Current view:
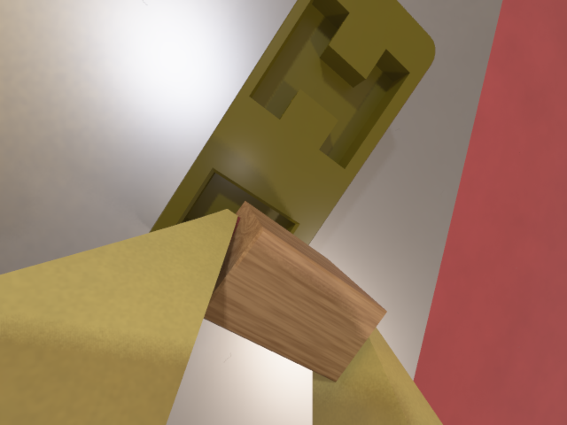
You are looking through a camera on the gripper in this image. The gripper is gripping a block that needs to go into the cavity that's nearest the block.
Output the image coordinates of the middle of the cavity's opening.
(241, 224)
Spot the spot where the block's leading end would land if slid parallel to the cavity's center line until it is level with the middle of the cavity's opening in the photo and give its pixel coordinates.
(264, 236)
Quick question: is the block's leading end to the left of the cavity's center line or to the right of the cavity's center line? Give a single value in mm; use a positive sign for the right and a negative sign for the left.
11.5
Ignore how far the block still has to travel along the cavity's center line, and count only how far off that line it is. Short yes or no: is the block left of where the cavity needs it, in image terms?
No
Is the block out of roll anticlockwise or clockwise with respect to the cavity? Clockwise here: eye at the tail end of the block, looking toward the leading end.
clockwise
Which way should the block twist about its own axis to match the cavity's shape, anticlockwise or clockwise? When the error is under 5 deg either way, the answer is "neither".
neither
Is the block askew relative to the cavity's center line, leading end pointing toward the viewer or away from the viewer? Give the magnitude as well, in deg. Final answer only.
toward, 1 deg
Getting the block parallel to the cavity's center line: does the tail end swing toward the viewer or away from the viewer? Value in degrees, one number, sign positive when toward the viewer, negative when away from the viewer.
1
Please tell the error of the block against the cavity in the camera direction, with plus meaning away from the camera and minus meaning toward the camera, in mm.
+9.9 mm
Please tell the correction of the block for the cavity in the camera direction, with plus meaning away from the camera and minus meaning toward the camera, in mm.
-9.9 mm
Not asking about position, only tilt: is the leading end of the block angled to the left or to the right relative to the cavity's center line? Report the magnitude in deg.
left, 4 deg
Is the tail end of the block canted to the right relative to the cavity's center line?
yes
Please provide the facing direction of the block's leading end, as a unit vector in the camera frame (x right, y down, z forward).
[-0.26, -0.19, 0.95]
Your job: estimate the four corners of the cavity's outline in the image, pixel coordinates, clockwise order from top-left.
(213, 172), (296, 224), (265, 270), (180, 223)
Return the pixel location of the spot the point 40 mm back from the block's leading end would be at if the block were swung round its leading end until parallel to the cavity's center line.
(287, 303)
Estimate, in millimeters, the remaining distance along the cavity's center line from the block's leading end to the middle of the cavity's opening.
Hard to tell when looking along the axis: roughly 17 to 32 mm. A side view would settle it.
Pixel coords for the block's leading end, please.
(271, 255)
